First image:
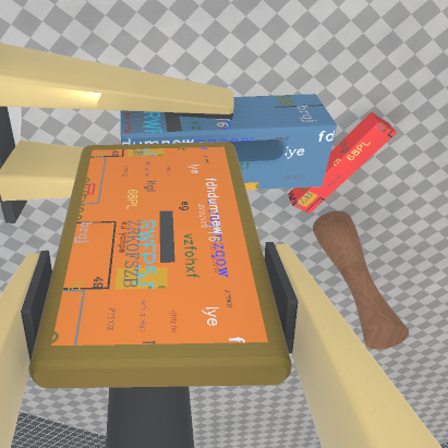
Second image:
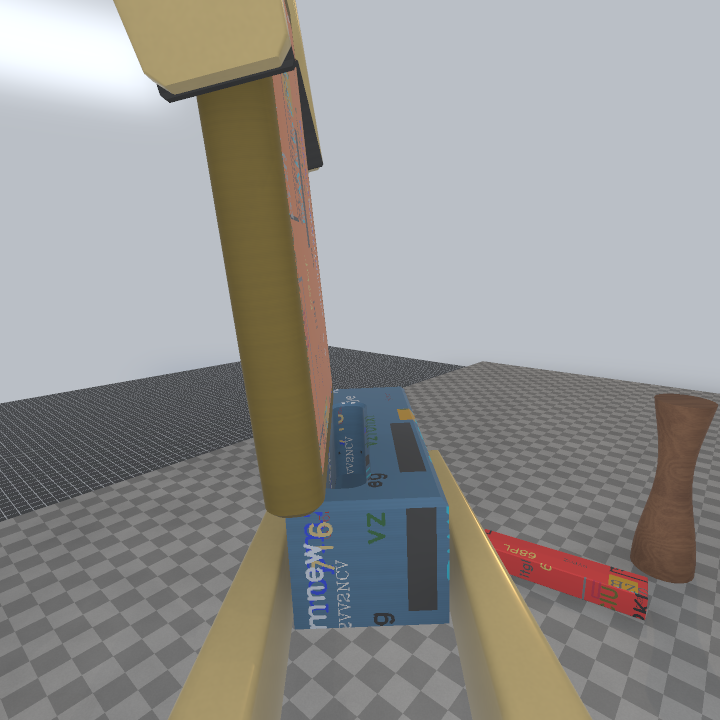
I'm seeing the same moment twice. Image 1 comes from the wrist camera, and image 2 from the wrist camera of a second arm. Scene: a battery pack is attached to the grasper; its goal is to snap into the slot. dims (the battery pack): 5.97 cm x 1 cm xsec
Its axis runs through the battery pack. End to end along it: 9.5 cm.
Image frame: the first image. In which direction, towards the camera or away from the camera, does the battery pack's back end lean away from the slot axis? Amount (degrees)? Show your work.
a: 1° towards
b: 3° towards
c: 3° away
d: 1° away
Tip at (158, 152)
50 mm back along its center line: (158, 240)
If it were straight, that would be at (169, 246)
The difference has a component of 7.1 px towards the camera
At about 2.33 px/mm, that's 7.1 / 2.33 = 3.0 mm
Its back end leans asin(3.0 / 50) = 3° that way, so its tip points away from the camera
Answer: b

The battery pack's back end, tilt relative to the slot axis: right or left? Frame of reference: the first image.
Left

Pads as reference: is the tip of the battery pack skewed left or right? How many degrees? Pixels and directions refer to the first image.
Right, 1°

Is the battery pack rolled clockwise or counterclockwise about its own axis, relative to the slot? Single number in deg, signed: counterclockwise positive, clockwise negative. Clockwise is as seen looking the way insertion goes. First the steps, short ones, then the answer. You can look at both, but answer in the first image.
Across its tip, its midline runs from (86, 154) to (231, 150)
Matched to the slot, that would run from (85, 153) to (231, 152)
So it's rolled about 1° counterclockwise
Answer: 1

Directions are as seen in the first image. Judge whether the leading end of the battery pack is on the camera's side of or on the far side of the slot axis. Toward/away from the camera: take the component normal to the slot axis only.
Camera's side

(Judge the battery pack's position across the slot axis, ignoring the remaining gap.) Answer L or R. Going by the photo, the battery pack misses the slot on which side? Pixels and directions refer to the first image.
L

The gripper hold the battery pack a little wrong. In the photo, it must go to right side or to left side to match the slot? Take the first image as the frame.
Right side
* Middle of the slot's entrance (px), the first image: (212, 154)
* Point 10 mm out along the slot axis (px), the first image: (216, 168)
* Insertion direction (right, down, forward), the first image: [-0.06, -0.58, 0.81]
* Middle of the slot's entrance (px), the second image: (345, 434)
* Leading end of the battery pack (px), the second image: (308, 441)
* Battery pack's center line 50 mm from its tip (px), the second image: (277, 208)
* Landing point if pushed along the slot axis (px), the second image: (310, 472)
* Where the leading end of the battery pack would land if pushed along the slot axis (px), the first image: (157, 141)

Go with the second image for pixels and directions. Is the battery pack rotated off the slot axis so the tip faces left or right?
Right

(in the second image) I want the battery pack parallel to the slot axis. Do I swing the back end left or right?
Right

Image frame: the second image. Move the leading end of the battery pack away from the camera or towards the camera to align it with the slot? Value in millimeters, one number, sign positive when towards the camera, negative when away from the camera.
-22.4

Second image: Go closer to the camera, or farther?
Farther.
